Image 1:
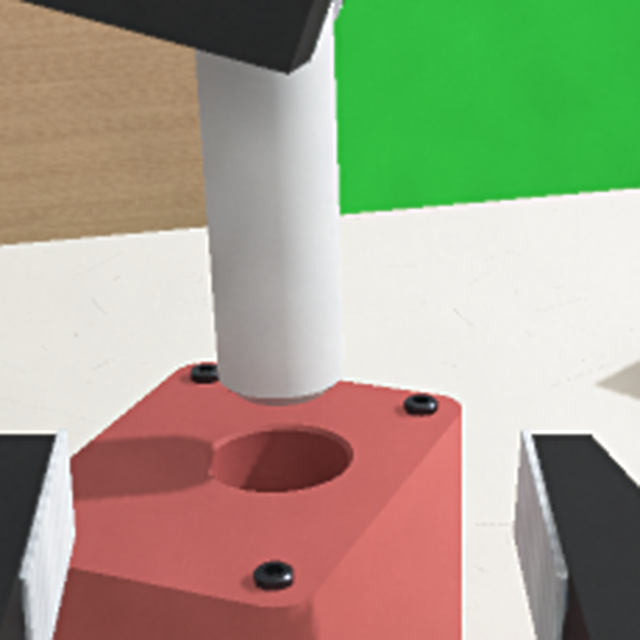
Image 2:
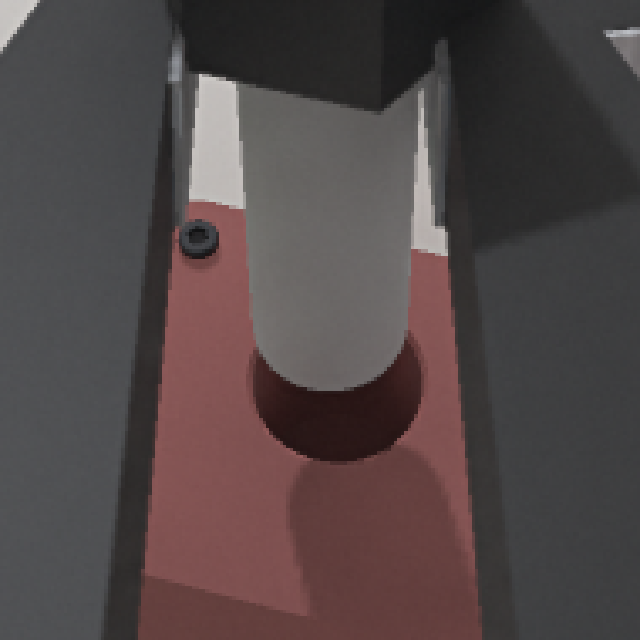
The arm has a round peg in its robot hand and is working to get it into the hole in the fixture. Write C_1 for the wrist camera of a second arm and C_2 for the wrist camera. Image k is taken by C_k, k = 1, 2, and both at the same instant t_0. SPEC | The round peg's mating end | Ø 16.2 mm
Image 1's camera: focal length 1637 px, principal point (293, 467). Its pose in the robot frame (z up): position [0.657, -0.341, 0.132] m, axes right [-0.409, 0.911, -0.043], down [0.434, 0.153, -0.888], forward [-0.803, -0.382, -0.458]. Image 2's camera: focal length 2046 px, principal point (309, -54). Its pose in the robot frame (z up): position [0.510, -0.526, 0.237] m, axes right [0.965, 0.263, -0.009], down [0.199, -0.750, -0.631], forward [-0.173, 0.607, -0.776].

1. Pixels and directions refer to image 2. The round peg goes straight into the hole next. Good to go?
Yes. It's lined up and straight, so guide it straight in.
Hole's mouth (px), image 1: (278, 456)
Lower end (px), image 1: (281, 386)
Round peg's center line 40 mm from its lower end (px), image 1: (265, 77)
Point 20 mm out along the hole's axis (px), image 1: (270, 315)
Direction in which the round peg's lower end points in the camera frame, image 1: [0.04, 0.89, 0.46]
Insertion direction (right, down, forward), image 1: [0.04, 0.89, 0.46]
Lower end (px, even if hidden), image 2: (329, 329)
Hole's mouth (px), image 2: (337, 380)
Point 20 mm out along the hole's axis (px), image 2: (337, 288)
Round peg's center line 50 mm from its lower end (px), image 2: (328, 49)
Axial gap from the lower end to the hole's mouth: 9.9 mm
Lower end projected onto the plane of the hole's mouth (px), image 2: (329, 373)
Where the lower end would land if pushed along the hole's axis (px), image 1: (285, 454)
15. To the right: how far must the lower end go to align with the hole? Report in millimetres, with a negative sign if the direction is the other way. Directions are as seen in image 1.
-0.9
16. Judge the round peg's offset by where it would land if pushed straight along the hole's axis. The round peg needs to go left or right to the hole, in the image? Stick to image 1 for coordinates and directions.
Left
